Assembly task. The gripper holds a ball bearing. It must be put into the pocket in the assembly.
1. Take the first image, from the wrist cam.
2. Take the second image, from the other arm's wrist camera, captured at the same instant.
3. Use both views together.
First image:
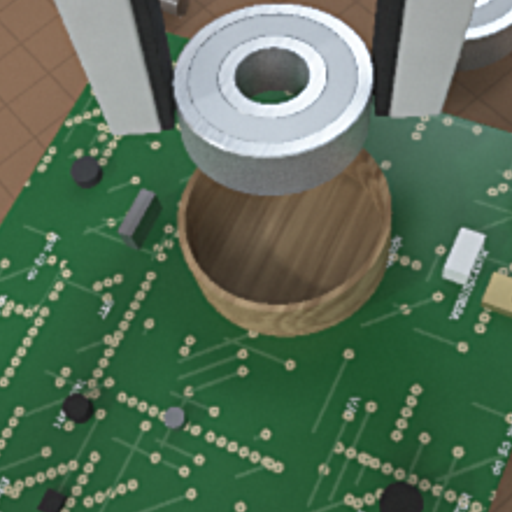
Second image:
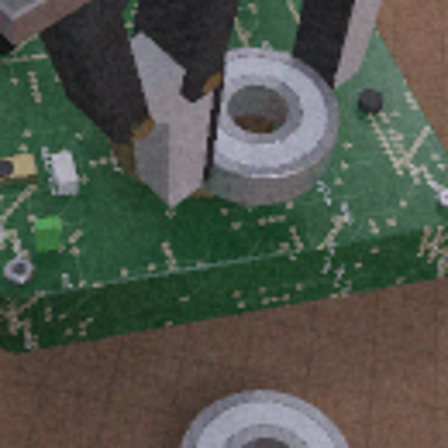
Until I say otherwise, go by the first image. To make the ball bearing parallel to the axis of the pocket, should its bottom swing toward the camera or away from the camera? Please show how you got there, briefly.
Bottom at (274, 118)
10 mm back along its center line: (272, 75)
If it were straight, that would be at (266, 80)
The difference has a component of 3.7 px away from the camera
At about 5.04 px/mm, that's 3.7 / 5.04 = 0.7 mm
Its rear end leans asin(0.7 / 10) = 4° that way, so its bottom points toward the camera
=> away
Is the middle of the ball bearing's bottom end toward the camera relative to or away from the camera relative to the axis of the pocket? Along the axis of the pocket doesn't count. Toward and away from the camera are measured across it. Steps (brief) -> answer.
The first image: bottom at (274, 118), pocket at (282, 212)
The second image: bottom at (253, 138), pocket at (193, 99)
Let g be the gap along the axis, d the offset away from the first image's camera, and s the offset to the right in the first image
s ≈ 2.0 mm
In the first image it looks 16.0 mm out along the axis: 0.5 g + 0.86 d - 0.01 s = 16.0
In the second image it looks -6.6 mm out along the axis: 0.71 g - 0.4 d - 0.58 s = -6.6
Solving: g = 2.1 mm, d = 17.4 mm
=> away
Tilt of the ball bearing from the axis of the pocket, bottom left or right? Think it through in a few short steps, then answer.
Bottom at (274, 118)
10 mm back along its center line: (272, 75)
If it were straight, that would be at (266, 80)
The difference has a component of 6.5 px right
At about 6.25 px/mm, that's 6.5 / 6.25 = 1.0 mm
Its rear end leans asin(1.0 / 10) = 6° that way, so its bottom points left
=> left
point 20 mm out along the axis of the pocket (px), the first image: (266, 143)
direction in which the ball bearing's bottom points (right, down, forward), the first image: [0.06, 0.43, 0.90]
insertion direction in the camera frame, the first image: [0.15, 0.34, 0.93]
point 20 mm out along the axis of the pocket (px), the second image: (201, 30)
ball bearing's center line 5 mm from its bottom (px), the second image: (255, 123)
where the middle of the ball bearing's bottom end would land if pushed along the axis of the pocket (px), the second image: (251, 145)
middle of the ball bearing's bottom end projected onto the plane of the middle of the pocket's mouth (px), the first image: (275, 125)
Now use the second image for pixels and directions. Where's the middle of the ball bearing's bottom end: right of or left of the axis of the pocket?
right
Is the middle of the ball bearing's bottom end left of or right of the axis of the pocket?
right
